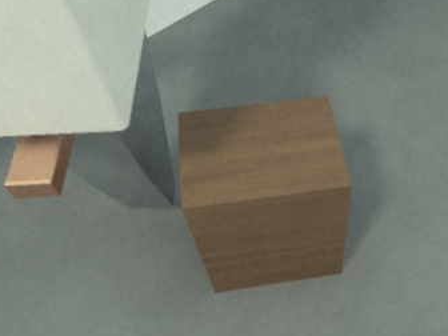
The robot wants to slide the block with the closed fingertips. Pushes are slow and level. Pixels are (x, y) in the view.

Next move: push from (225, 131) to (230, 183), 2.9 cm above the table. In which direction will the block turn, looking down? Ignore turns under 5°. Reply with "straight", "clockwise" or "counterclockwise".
counterclockwise
